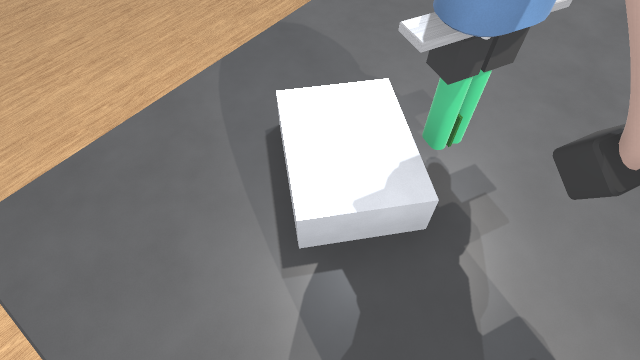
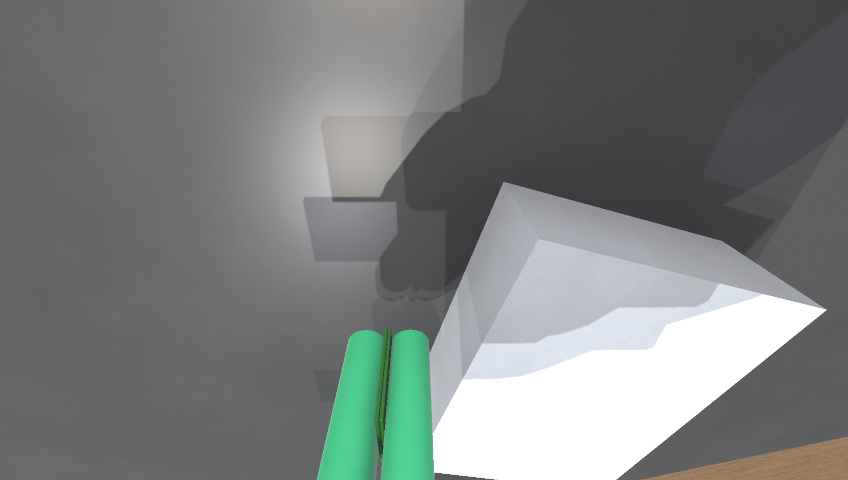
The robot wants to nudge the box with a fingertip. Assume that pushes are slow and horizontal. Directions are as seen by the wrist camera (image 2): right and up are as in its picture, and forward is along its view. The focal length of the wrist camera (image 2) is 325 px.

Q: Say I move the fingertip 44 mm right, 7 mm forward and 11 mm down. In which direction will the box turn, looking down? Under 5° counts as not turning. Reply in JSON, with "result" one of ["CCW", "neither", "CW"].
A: {"result": "neither"}

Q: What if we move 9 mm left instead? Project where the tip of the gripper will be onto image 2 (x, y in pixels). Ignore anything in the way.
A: (364, 349)

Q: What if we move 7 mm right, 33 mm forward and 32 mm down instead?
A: (413, 395)

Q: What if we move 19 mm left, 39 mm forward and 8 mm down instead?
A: (358, 338)

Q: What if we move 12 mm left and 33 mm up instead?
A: (354, 253)

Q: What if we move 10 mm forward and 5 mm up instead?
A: (392, 327)
